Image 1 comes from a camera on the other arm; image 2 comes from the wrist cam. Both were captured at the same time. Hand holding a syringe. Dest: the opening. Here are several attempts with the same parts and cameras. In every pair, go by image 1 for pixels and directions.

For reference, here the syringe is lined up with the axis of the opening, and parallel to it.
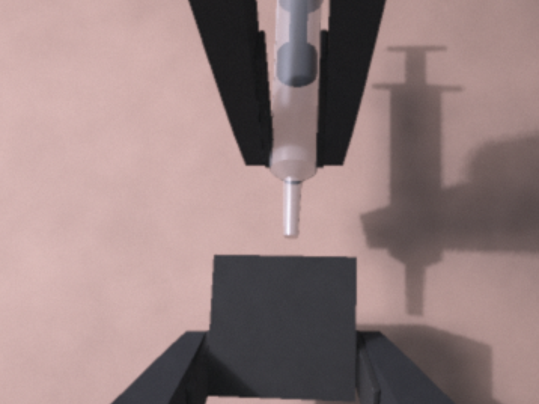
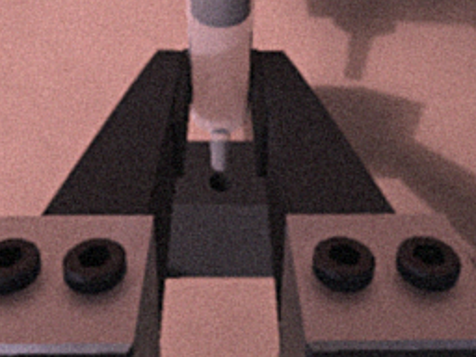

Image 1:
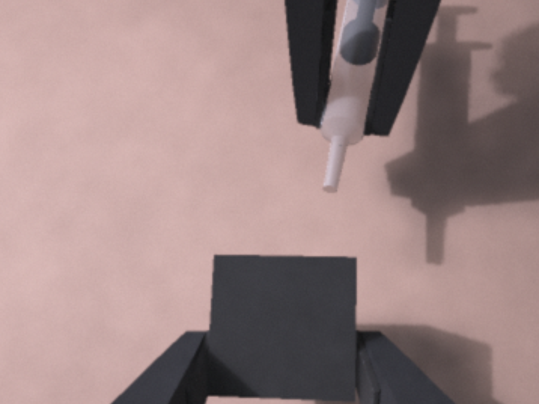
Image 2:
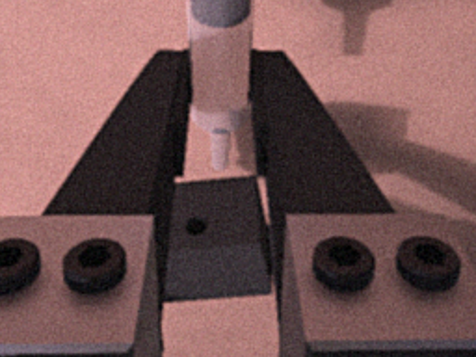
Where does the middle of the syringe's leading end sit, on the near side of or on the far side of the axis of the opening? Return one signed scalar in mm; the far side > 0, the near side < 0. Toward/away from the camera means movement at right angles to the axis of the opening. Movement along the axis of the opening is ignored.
4.2

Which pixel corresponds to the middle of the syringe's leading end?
(330, 189)

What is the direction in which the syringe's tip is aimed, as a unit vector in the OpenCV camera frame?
[-0.20, 0.95, -0.24]

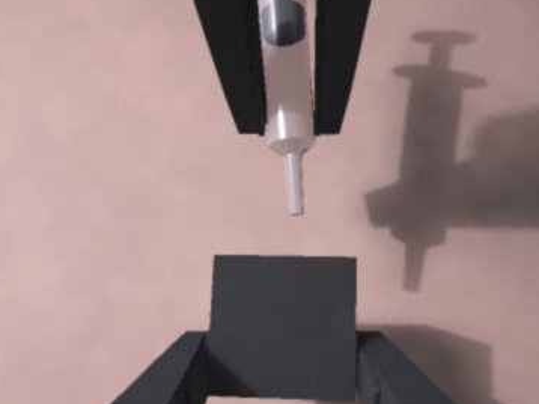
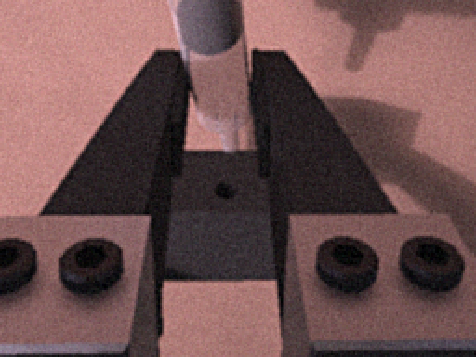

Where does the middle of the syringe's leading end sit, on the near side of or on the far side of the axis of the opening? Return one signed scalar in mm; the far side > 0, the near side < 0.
2.7

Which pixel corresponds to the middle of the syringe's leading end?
(296, 214)

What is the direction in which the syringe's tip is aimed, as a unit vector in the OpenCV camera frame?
[0.07, 1.00, 0.07]

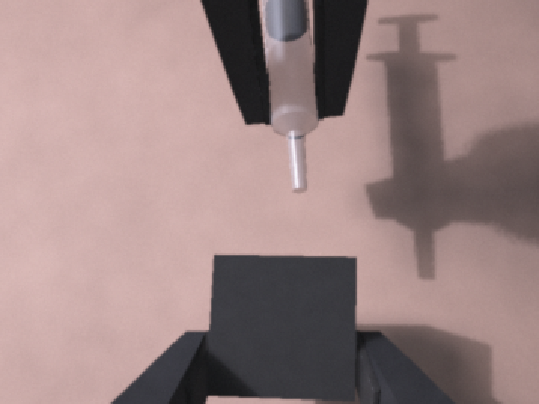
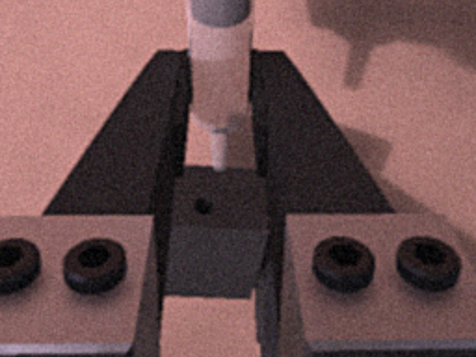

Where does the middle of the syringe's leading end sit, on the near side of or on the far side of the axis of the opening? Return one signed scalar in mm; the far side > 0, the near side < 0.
-1.9

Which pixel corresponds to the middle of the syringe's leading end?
(300, 190)

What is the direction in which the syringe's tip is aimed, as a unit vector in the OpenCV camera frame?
[0.07, 0.99, -0.12]

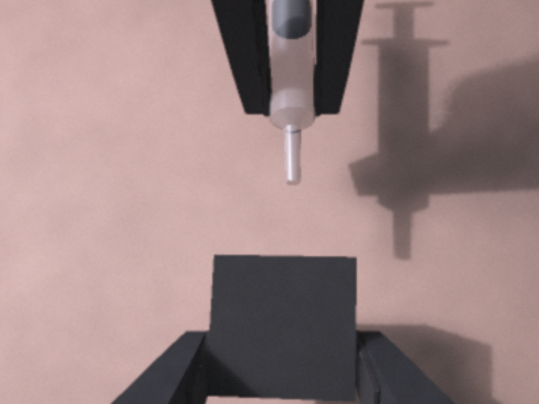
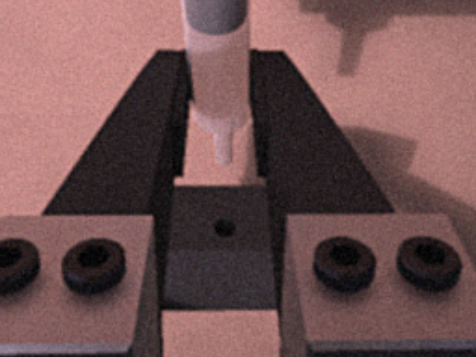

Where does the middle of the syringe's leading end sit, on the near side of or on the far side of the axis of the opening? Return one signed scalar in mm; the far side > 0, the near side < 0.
4.3

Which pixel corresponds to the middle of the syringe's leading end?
(293, 182)

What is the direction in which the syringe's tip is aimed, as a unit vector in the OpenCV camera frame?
[0.01, 0.99, -0.11]
